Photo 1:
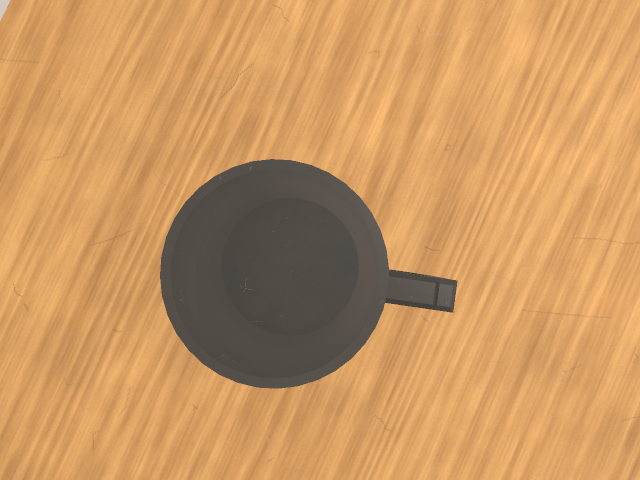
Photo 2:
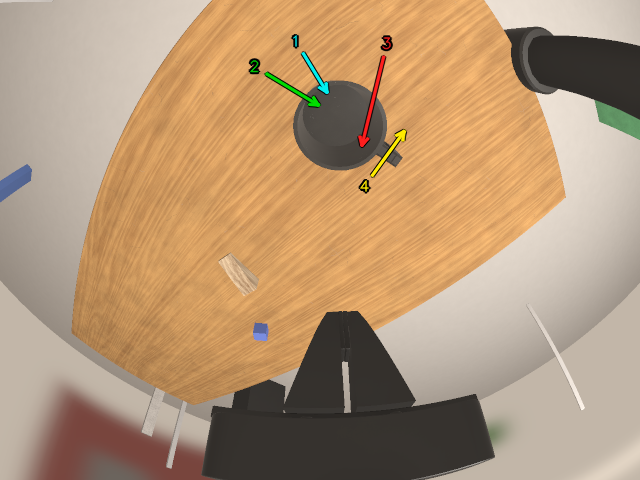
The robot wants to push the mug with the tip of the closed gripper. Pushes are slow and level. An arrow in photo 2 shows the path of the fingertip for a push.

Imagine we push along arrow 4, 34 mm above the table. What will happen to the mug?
It slides, and turns counterclockwise by about 35° (seen from above).
